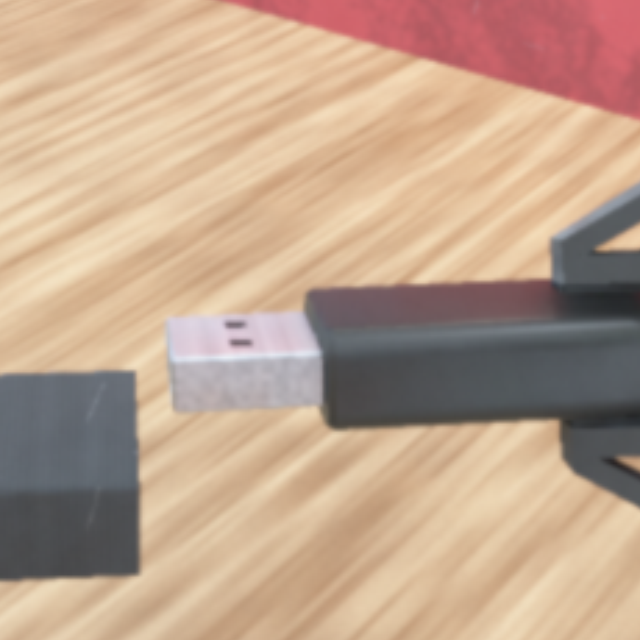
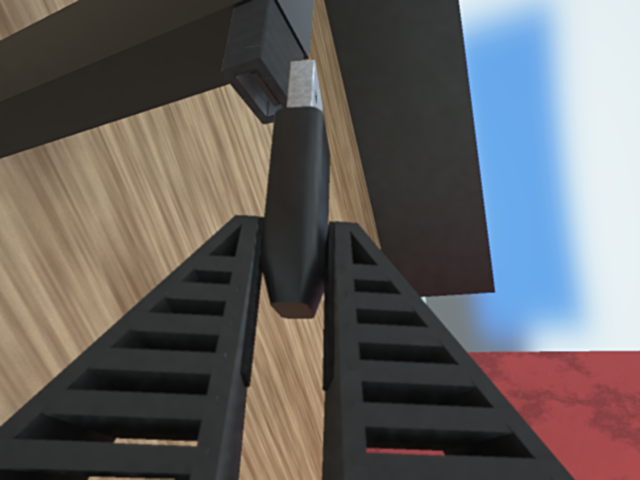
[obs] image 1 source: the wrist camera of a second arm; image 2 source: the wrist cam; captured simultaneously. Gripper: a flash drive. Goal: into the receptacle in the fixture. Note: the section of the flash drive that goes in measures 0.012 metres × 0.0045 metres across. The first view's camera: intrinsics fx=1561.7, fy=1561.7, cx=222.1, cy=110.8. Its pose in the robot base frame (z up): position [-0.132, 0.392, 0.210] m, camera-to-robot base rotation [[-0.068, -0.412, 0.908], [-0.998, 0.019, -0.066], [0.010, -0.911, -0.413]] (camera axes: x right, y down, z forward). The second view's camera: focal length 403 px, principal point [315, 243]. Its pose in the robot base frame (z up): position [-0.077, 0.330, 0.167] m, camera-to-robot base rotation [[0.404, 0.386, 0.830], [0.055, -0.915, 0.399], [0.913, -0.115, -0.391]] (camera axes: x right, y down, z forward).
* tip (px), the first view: [168, 363]
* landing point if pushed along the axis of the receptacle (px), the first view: [136, 364]
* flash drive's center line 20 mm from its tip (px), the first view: [411, 352]
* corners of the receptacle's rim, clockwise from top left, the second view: [235, 76], [256, 69], [286, 111], [266, 116]

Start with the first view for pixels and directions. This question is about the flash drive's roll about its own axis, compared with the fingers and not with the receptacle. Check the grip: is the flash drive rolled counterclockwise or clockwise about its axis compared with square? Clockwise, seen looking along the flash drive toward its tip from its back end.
counterclockwise
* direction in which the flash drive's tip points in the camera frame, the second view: [0.04, -0.92, 0.40]

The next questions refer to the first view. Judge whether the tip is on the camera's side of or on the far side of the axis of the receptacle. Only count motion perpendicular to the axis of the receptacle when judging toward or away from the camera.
camera's side

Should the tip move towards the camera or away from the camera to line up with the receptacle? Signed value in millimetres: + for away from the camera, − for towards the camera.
+7.7
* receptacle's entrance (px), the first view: [138, 468]

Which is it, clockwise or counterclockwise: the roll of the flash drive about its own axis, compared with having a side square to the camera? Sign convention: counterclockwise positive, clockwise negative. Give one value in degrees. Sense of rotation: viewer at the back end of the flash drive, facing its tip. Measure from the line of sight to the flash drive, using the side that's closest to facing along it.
+17
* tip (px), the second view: [307, 84]

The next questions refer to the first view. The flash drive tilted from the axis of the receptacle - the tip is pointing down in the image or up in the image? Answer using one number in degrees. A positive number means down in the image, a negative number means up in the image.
+1

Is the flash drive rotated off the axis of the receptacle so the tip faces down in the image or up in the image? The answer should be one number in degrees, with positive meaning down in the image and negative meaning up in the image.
+1
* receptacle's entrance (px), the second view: [261, 94]
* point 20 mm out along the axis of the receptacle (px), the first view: [371, 460]

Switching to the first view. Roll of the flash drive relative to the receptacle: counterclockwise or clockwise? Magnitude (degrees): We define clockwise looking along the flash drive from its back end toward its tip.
16° clockwise
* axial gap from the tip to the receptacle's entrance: 2.6 mm
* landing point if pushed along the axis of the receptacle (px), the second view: [308, 74]
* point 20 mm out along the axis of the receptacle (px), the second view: [250, 175]
